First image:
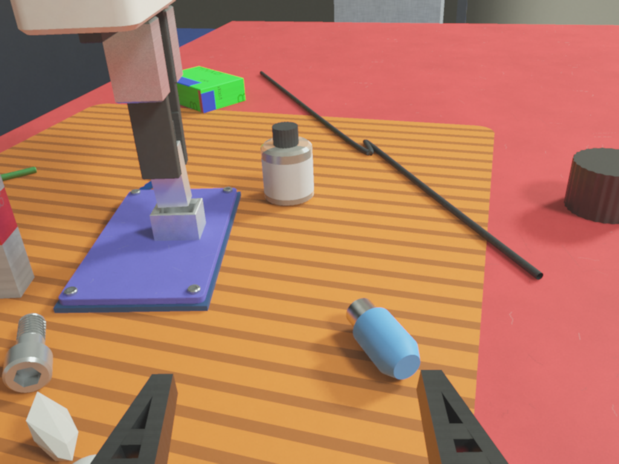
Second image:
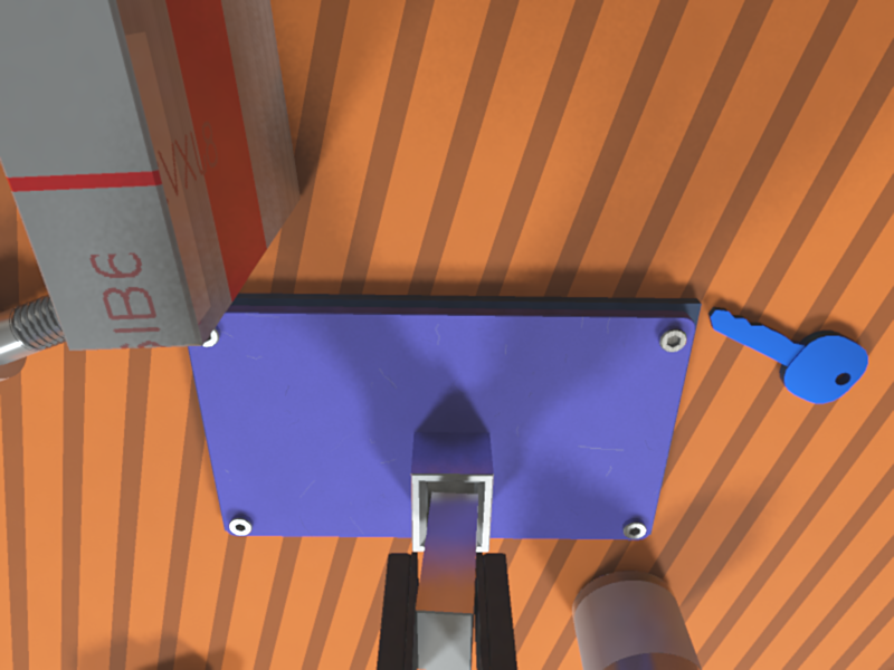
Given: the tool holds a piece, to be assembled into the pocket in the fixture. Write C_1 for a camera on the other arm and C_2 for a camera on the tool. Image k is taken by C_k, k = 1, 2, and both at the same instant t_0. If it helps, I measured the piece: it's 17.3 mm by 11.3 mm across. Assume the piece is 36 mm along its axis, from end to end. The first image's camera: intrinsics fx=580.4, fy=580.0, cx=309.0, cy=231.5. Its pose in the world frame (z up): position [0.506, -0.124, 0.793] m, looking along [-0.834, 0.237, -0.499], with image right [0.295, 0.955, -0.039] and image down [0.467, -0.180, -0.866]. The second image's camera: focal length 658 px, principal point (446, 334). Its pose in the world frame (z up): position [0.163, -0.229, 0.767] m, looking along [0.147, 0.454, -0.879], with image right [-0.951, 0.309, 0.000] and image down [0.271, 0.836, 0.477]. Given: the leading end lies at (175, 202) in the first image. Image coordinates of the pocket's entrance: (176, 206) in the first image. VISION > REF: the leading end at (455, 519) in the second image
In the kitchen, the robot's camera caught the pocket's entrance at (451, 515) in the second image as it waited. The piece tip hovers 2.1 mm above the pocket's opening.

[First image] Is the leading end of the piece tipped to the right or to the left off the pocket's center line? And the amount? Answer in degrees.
3 degrees right

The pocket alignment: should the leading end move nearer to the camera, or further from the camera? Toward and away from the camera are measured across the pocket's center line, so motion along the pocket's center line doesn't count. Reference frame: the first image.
Nearer

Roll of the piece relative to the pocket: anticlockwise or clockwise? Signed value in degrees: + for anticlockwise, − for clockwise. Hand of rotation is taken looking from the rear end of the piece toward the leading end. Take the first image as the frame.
1

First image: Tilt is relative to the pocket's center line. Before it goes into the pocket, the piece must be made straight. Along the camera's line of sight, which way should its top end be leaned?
Away from the camera

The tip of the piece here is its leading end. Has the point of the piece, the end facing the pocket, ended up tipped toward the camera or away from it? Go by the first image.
Away from it

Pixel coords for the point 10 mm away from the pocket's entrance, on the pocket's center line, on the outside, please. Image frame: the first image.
(173, 190)

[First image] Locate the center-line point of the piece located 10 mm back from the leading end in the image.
(171, 187)

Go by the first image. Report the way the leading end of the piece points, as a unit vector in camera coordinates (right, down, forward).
[0.07, 0.83, 0.56]

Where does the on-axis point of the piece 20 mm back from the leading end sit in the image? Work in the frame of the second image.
(449, 582)

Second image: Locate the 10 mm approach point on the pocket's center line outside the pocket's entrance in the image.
(451, 545)

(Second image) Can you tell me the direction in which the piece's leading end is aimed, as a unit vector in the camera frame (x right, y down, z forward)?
[0.07, -0.45, 0.89]

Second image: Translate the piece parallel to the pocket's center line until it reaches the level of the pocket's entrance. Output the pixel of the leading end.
(454, 513)

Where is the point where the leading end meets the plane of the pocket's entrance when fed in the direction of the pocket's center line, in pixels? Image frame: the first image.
(175, 205)
